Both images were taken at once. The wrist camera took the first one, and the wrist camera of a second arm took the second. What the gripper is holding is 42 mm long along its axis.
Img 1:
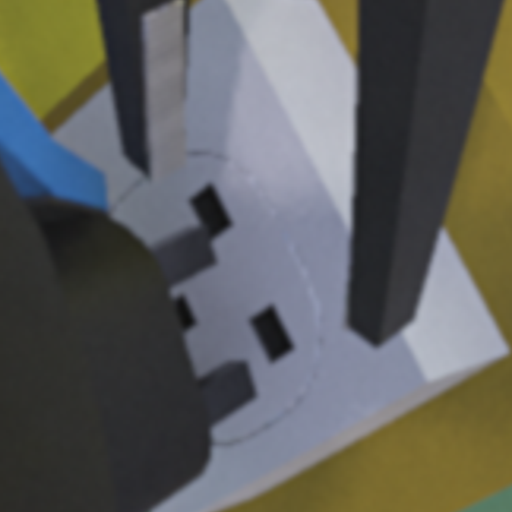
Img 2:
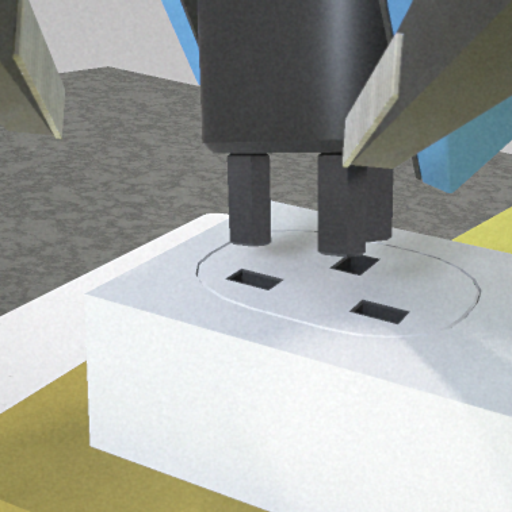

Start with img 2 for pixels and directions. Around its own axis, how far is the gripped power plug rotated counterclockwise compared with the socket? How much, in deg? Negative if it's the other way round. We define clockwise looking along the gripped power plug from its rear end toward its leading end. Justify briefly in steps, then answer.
Across its leading end, its midline runs from (283, 250) to (383, 239)
Matched to the socket, that would run from (307, 252) to (360, 238)
So it's rolled about 24° clockwise
Answer: -24
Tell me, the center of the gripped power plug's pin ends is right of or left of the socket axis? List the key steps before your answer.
Leading end at (336, 244), socket at (338, 276)
Gap along the axis ≈ 5.1 mm
Pushed straight in, it lands at (332, 273)
Its miss has a component of 6.1 px left
Scale that way ≈ 5.92 px/mm
Offset = 6.1 / 5.92 = 1.0 mm
Answer: Left
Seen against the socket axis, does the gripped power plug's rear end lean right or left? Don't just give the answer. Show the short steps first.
Leading end at (336, 244)
30 mm back along its center line: (336, 52)
If it were straight, that would be at (357, 54)
The difference has a component of 21.6 px left
At about 6.52 px/mm, that's 21.6 / 6.52 = 3.3 mm
Its rear end leans asin(3.3 / 30) = 6° that way, so its leading end points right
Answer: Left
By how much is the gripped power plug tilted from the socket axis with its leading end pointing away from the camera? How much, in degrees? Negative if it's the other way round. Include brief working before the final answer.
If it were straight, the gripped power plug would be seen about 70° from end-on
It's seen about 84° from end-on
Its rear end leans 84 - 70 = 14° away from the camera, so its leading end points toward the camera
Answer: -14
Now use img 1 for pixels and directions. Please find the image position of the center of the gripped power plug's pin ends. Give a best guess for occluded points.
(181, 314)
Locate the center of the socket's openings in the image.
(201, 300)
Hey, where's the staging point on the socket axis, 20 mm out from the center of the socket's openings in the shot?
(117, 315)
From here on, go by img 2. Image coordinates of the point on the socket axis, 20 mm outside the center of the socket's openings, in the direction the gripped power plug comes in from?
(352, 158)
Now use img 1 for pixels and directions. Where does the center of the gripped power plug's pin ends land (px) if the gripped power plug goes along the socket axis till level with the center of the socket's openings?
(201, 310)
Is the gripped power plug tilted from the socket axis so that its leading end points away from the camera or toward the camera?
Toward
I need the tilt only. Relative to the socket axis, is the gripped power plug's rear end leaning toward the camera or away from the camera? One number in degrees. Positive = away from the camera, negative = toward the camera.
6
